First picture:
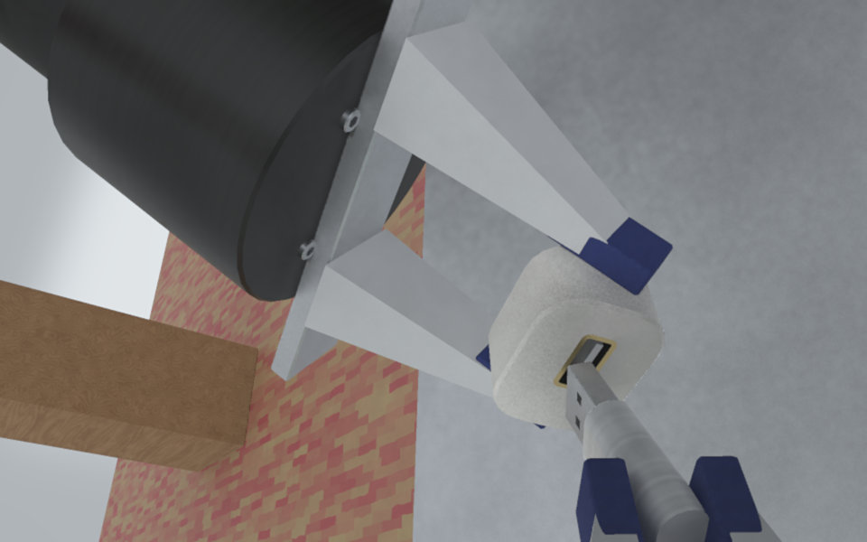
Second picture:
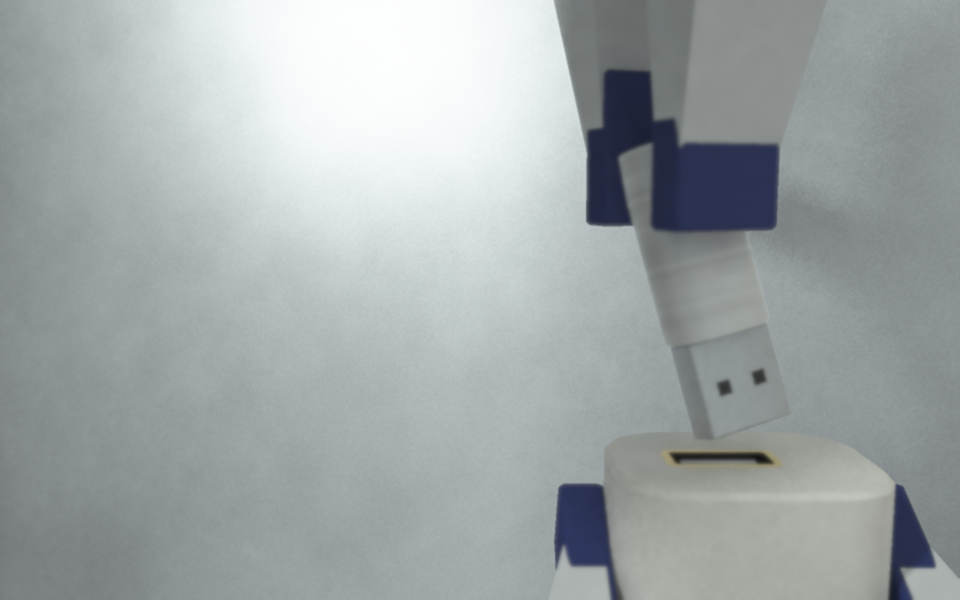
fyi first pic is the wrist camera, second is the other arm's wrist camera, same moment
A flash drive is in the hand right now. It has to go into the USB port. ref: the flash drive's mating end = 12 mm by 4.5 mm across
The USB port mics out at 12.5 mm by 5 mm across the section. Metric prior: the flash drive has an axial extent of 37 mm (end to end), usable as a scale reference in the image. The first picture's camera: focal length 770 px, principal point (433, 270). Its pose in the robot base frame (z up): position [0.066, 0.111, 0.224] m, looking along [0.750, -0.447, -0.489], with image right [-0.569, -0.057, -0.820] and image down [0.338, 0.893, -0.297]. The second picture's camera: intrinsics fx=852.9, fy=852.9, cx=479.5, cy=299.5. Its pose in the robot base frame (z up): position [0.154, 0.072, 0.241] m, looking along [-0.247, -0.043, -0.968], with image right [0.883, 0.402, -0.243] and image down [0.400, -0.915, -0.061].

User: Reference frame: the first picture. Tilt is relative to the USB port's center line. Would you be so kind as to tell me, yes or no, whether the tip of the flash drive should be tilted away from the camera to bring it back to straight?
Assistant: No
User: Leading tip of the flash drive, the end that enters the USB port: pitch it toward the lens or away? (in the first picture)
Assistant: Toward the lens
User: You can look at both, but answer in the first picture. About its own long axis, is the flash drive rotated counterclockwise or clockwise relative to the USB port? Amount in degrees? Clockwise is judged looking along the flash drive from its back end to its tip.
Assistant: 21 degrees counterclockwise
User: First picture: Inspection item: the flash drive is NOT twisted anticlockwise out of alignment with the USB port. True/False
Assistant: False
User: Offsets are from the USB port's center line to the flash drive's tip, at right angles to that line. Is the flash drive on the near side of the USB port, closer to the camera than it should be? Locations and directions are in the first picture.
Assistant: No
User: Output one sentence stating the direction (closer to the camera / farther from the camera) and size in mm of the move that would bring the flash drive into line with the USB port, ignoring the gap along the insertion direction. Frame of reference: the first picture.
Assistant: Move it 1 mm closer to the camera.
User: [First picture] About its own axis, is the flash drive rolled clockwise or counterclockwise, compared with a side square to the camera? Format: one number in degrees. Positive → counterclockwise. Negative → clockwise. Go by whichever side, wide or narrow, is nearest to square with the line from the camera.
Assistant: -29
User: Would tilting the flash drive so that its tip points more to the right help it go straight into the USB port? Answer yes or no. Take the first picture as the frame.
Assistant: yes
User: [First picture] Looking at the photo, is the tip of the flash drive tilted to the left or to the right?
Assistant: To the left.
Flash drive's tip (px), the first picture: (577, 389)
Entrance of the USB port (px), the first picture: (584, 363)
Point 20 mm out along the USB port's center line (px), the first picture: (603, 451)
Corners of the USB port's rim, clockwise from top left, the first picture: (587, 337), (612, 344), (581, 388), (557, 382)
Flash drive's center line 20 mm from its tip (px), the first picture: (627, 463)
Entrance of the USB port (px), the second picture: (720, 458)
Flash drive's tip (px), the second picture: (743, 426)
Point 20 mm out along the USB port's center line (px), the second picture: (725, 304)
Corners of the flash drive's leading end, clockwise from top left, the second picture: (693, 439), (769, 413), (792, 413), (714, 440)
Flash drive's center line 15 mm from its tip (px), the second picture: (712, 311)
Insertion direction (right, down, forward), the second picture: [0.00, 0.99, 0.13]
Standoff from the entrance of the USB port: 4 mm
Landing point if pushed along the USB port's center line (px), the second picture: (741, 460)
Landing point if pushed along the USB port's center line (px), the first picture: (574, 371)
